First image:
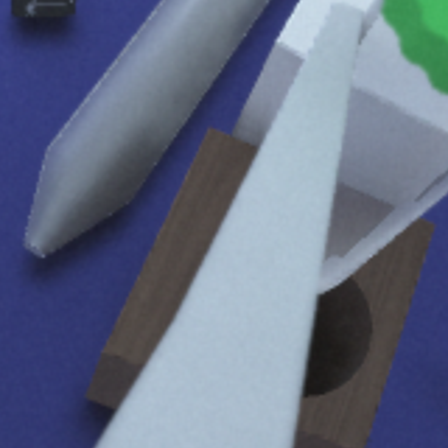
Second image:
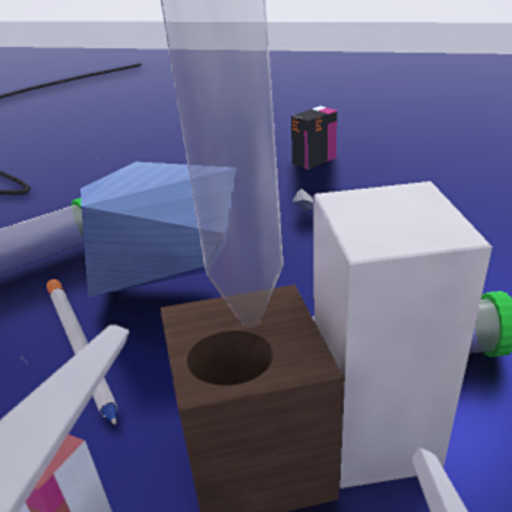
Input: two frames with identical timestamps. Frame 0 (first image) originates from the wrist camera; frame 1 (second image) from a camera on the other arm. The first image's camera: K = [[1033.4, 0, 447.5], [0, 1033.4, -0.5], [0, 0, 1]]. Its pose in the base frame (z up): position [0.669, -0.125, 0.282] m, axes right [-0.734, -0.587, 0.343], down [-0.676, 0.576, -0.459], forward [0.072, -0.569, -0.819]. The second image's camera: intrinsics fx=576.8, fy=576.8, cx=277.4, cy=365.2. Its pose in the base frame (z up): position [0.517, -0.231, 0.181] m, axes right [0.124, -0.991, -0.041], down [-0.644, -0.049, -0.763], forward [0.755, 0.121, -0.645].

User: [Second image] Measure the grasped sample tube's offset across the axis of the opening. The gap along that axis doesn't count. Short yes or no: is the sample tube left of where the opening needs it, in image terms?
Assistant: No

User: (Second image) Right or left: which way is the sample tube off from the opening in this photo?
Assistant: It's off to the right.

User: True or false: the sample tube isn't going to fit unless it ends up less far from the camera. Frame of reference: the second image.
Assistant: True

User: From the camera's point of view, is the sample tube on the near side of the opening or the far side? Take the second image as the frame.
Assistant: The far side.

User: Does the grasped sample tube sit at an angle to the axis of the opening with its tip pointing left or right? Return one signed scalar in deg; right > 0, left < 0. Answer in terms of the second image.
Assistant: +1.3

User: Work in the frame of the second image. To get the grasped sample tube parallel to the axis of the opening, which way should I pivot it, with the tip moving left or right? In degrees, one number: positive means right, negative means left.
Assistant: -1.3

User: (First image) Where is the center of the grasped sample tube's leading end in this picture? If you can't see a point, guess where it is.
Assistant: [279, 257]

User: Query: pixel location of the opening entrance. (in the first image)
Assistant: [307, 325]

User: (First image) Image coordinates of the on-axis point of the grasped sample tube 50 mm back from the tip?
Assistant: [339, 189]

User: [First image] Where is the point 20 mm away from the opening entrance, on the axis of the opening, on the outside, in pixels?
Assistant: [331, 304]

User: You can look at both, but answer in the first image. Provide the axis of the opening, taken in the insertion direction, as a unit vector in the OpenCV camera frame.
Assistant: [-0.34, 0.46, 0.82]

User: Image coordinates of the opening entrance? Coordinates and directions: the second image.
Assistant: [230, 356]

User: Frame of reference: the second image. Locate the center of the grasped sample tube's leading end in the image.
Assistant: [250, 322]

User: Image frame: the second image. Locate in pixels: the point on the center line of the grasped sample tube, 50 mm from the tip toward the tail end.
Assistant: [234, 179]

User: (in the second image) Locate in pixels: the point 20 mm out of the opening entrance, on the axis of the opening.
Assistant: [223, 305]

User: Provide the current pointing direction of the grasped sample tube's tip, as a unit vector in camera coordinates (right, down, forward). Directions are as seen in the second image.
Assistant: [0.06, 0.76, 0.65]

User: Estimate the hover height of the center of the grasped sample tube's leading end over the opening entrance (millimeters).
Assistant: 4.1 mm

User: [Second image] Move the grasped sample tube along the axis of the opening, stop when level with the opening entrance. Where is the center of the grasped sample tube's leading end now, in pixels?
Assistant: [251, 331]

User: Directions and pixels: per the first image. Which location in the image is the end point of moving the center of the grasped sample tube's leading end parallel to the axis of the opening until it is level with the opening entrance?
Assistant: [275, 262]
